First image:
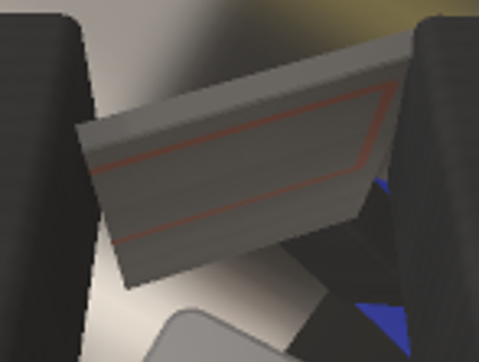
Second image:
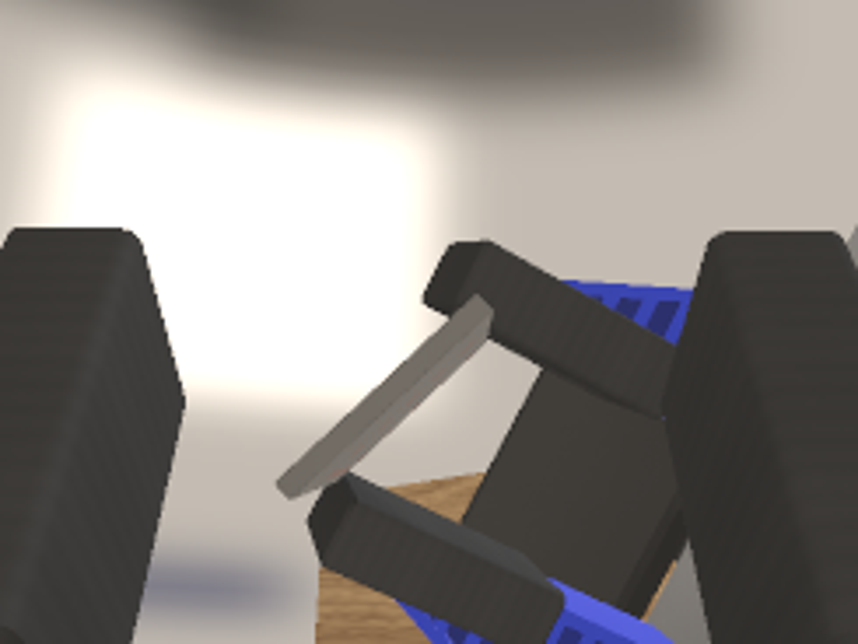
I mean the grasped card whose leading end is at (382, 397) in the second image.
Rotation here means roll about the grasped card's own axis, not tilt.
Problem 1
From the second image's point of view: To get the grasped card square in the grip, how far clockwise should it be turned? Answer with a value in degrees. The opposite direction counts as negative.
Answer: -20
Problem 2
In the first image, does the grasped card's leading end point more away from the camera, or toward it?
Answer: away
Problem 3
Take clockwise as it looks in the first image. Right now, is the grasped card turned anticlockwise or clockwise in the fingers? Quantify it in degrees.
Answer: anticlockwise, 20°
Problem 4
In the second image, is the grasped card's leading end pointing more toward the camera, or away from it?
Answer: toward
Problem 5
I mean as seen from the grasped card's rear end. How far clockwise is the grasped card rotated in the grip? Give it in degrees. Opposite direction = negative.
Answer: -20
